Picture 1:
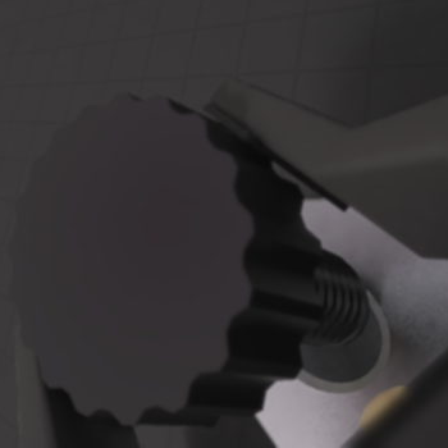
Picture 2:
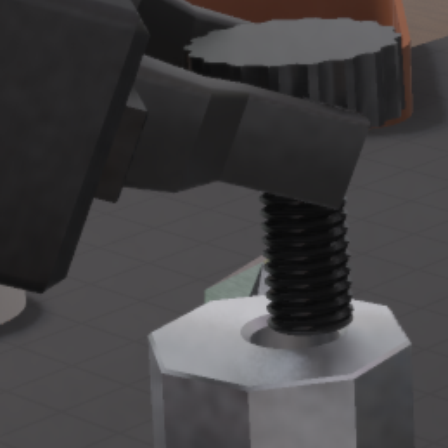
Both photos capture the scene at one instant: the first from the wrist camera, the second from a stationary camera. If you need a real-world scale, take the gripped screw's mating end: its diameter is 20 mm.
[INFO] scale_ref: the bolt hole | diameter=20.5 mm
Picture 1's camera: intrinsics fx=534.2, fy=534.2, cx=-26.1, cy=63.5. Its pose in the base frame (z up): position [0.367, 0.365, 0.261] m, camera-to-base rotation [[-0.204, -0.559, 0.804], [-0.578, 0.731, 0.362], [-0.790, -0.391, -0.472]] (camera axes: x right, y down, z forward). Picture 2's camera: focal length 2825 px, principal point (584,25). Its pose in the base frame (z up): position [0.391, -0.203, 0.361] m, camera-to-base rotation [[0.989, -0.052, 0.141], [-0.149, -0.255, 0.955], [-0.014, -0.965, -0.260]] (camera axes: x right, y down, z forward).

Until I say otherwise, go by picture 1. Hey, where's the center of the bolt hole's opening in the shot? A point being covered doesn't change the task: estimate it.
(321,326)
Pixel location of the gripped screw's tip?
(318,296)
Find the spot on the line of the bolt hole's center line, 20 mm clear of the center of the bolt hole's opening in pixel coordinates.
(271,309)
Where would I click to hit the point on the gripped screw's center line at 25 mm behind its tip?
(251,278)
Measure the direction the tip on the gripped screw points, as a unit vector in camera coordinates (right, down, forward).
[0.81, 0.34, 0.47]
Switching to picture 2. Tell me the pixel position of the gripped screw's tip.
(311,322)
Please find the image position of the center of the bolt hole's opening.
(294,329)
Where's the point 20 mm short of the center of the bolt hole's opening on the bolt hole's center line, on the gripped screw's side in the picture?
(290,245)
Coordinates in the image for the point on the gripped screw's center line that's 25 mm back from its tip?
(304,216)
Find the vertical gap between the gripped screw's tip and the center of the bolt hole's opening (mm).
2.9
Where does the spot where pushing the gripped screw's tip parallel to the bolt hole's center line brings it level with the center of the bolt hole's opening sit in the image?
(311,335)
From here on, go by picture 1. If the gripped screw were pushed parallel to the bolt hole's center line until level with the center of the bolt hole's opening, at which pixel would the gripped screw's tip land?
(325,298)
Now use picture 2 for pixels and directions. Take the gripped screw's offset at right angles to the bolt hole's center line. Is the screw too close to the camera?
Yes.
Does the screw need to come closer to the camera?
No.
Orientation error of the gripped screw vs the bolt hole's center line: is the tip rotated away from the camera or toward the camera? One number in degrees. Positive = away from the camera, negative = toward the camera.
-3
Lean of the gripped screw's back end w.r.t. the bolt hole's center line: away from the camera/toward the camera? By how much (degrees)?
3 degrees away
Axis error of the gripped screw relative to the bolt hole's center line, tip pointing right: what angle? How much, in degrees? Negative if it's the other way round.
+1
